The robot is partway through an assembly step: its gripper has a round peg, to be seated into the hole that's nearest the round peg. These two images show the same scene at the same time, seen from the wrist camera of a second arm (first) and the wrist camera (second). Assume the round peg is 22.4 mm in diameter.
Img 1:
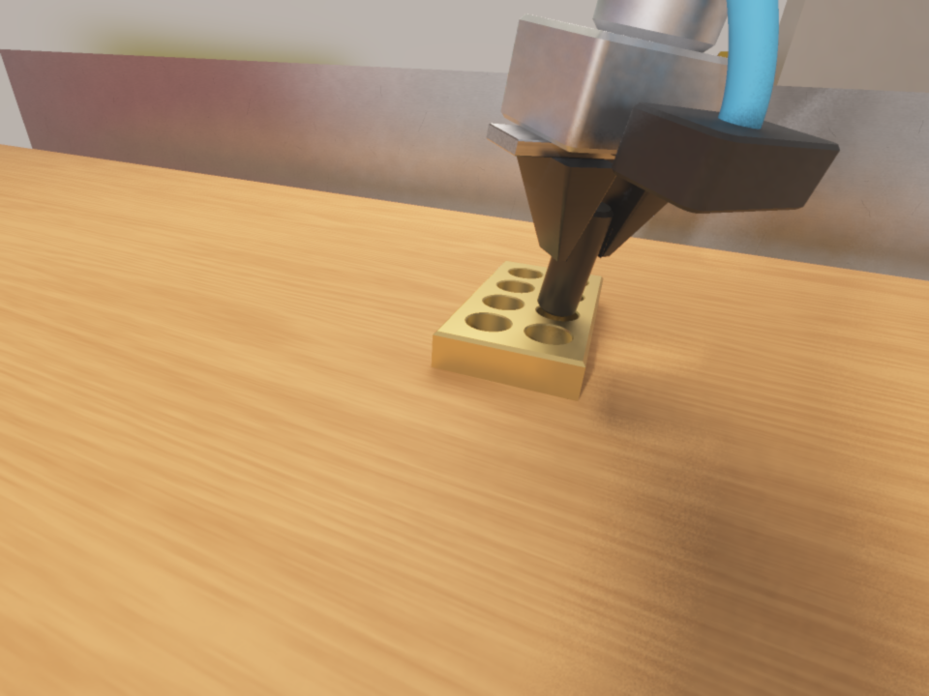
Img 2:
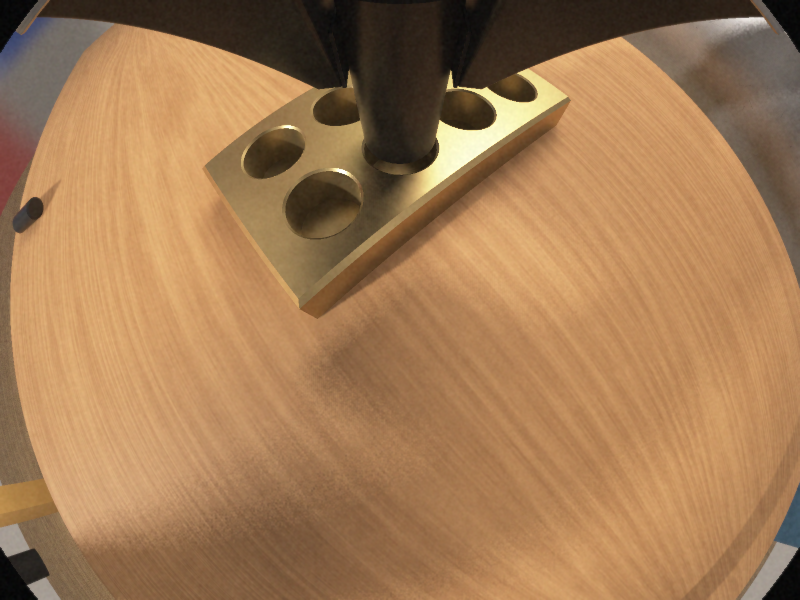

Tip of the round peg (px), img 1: [555, 307]
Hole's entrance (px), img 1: [557, 312]
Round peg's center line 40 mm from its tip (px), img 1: [578, 241]
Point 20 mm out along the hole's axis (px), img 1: [563, 277]
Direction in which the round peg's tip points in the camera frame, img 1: [-0.17, 0.78, 0.60]
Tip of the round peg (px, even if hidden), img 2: [400, 136]
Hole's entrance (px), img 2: [400, 145]
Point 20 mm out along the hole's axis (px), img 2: [400, 98]
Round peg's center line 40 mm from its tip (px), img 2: [400, 43]
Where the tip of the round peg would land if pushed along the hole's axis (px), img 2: [400, 140]
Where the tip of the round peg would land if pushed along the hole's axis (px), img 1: [555, 310]
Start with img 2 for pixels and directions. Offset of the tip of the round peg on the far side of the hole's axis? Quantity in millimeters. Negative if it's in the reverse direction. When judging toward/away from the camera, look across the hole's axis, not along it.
+2.0
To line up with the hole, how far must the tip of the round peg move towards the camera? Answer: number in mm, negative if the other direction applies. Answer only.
+2.0
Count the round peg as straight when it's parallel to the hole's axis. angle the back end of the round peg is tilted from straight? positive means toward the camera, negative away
+12°
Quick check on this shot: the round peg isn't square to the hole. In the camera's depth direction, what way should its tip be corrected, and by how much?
Toward the camera, 12°
